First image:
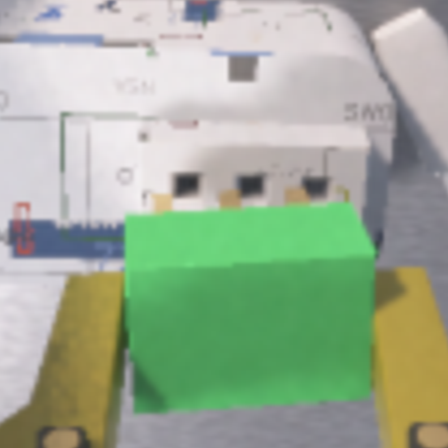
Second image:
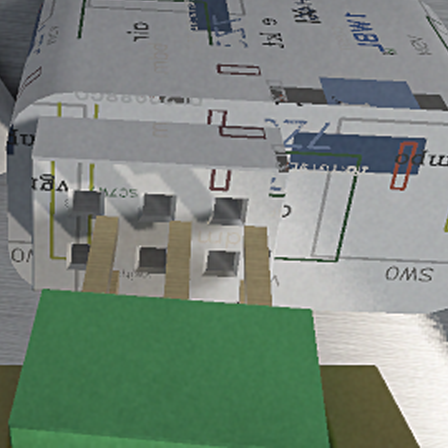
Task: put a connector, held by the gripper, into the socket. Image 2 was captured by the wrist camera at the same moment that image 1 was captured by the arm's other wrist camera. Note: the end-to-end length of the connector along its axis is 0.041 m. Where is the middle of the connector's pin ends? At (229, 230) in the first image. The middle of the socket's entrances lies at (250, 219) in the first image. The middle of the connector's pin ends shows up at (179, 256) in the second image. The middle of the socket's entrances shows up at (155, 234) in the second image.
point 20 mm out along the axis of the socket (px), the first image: (252, 265)
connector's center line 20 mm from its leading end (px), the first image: (239, 276)
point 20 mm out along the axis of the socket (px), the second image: (156, 330)
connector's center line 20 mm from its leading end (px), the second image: (173, 359)
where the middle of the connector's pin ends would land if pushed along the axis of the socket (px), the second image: (178, 235)
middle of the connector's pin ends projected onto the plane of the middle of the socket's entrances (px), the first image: (229, 219)

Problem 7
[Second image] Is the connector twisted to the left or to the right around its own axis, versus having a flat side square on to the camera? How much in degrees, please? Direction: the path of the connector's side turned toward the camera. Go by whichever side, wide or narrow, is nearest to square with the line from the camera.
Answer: 1° left

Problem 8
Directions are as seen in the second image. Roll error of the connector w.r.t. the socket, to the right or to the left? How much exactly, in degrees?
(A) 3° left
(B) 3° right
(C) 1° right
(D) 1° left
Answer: A

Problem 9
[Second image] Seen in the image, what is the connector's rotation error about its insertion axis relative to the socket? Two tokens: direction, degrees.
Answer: anticlockwise 3

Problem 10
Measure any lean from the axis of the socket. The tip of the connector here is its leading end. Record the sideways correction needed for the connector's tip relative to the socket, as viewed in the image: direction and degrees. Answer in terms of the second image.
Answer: Left, 5°

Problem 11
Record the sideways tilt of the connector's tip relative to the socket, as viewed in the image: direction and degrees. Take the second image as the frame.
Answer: Right, 5°

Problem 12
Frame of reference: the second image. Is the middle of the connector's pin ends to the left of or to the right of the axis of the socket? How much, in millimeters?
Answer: 4.0 mm right

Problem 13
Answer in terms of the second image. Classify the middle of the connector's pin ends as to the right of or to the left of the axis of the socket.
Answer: right

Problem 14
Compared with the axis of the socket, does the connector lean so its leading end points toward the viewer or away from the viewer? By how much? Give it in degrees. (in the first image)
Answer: 0°
